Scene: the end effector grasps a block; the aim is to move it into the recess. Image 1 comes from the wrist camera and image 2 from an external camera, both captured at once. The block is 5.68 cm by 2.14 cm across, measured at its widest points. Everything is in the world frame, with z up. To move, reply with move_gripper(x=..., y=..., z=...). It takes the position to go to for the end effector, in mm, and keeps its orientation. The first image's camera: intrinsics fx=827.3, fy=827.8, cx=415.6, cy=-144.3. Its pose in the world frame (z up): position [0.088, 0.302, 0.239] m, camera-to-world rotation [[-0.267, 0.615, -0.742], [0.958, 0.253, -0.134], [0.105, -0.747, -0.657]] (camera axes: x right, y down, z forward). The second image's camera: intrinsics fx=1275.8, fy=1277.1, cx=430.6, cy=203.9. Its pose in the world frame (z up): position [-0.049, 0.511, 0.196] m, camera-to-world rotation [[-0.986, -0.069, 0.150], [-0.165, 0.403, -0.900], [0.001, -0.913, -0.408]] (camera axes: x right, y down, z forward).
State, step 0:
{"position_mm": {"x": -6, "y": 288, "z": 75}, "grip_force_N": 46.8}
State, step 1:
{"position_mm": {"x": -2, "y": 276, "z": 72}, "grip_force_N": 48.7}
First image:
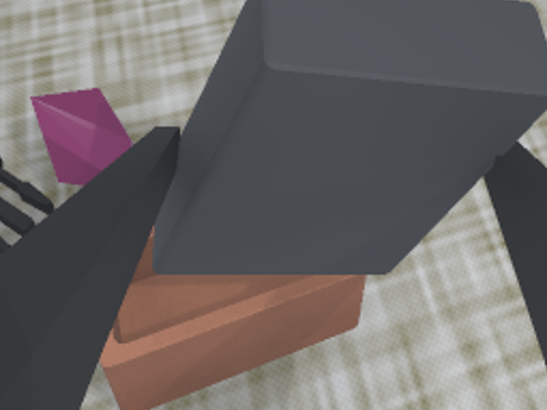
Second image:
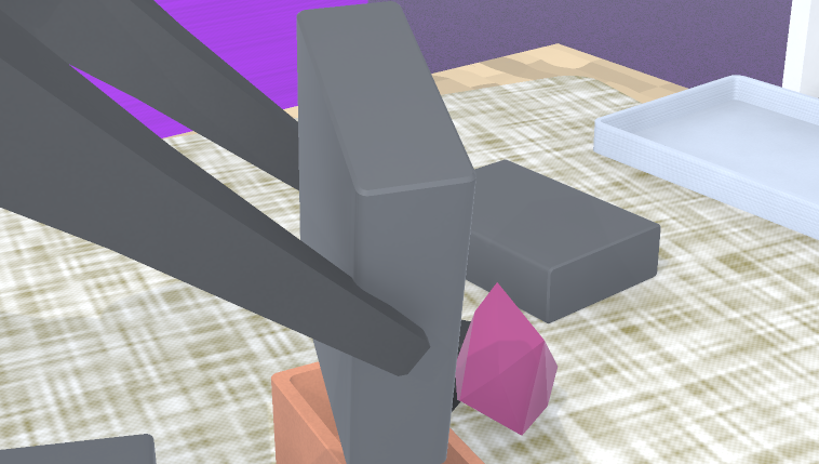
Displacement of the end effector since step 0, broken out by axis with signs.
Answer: {"x": 4, "y": -12, "z": -3}

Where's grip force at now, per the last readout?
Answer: 48.7 N
